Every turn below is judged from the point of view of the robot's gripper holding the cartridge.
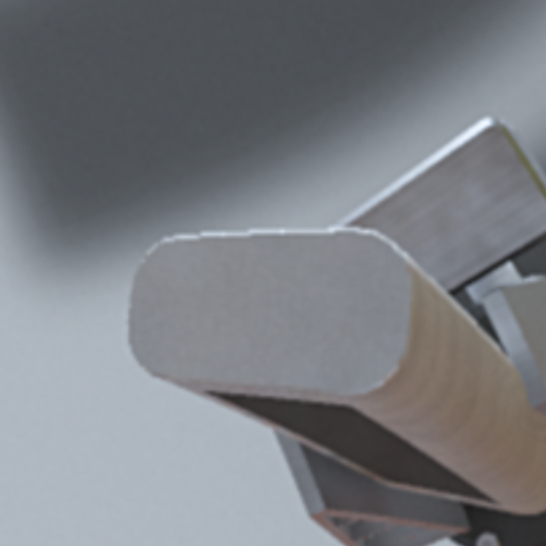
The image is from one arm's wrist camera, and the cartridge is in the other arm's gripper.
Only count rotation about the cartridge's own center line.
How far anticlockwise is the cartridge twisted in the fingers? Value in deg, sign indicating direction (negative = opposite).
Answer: +30
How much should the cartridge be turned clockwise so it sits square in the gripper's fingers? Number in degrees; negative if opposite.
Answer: +30
